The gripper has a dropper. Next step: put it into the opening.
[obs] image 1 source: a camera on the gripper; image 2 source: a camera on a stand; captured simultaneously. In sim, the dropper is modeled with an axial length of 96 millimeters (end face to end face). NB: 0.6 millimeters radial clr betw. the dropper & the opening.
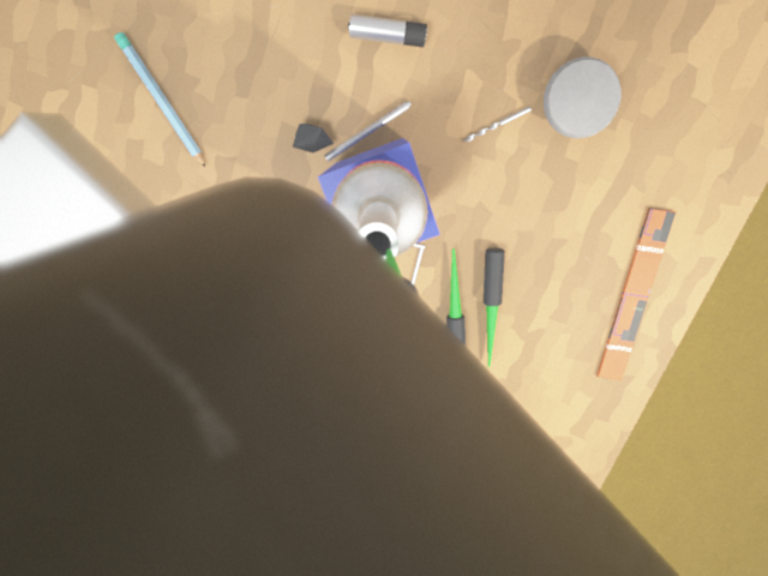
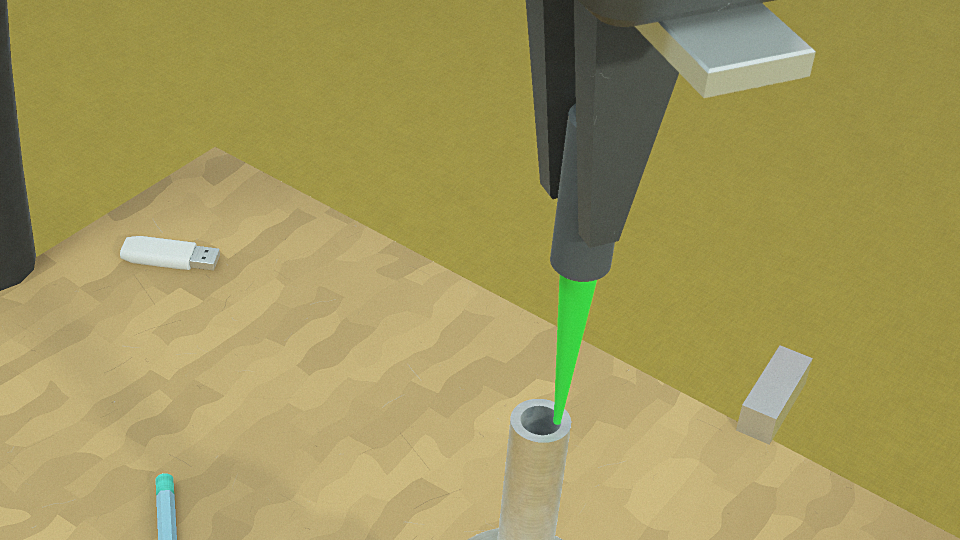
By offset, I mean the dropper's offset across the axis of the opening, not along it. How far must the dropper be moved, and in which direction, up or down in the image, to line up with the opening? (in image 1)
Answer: 1.9 mm up

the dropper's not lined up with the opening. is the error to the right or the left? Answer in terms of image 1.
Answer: to the right

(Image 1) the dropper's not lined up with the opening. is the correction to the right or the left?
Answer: to the left
